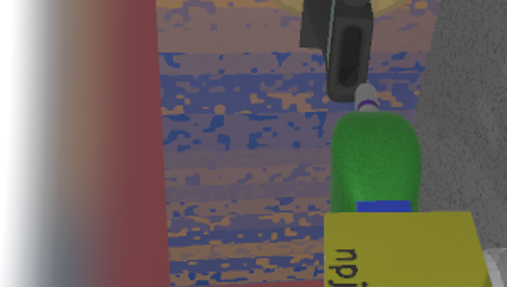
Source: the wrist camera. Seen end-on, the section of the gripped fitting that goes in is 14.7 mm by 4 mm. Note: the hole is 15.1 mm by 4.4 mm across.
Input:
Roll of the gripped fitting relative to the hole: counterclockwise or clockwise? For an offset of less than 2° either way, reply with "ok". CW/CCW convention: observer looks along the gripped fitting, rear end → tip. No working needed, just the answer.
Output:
Counterclockwise
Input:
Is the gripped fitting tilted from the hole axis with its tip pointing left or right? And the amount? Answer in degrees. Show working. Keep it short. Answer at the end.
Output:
Tip at (364, 114)
30 mm back along its center line: (376, 211)
If it were straight, that would be at (375, 204)
The difference has a component of 0.0 px left
At about 6.26 px/mm, that's 0.0 / 6.26 = 0.0 mm
Its rear end leans asin(0.0 / 30) = 0° that way
Final answer: 0°
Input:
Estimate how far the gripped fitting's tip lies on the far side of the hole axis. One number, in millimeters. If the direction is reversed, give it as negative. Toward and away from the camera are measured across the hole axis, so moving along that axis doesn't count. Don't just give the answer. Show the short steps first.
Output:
Tip at (364, 114), hole at (350, 58)
Gap along the axis ≈ 25.1 mm
Pushed straight in, it lands at (358, 61)
Its miss has a component of 3.7 px away from the camera
Scale that way ≈ 4.02 px/mm
Offset = 3.7 / 4.02 = 0.9 mm
Final answer: 0.9
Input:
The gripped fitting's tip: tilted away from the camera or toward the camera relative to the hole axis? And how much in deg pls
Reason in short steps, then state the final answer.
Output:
If it were straight, the gripped fitting would be seen about 28° from end-on
It's seen about 31° from end-on
Its rear end leans 31 - 28 = 3° away from the camera, so its tip points toward the camera
Final answer: Toward, 3°
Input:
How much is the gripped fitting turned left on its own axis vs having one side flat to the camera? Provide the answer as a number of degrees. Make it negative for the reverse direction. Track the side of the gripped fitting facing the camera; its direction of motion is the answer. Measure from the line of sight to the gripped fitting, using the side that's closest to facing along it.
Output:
-7
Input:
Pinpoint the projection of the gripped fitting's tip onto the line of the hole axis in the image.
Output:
(355, 111)
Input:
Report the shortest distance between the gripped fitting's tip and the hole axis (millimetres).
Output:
1.9 mm
